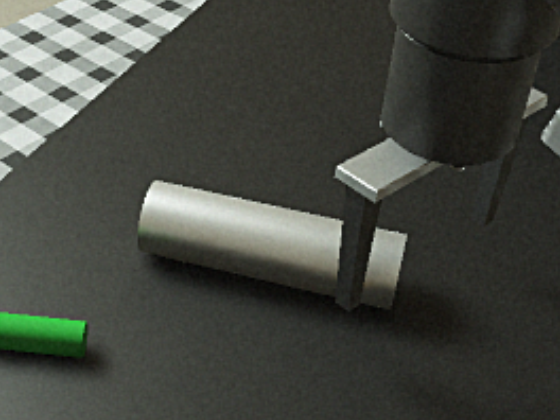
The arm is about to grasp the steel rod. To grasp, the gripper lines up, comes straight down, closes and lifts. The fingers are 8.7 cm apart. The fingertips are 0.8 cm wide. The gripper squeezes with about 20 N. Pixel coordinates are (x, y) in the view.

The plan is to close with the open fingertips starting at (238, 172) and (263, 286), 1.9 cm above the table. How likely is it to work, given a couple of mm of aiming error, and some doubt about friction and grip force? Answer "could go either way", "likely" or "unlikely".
could go either way
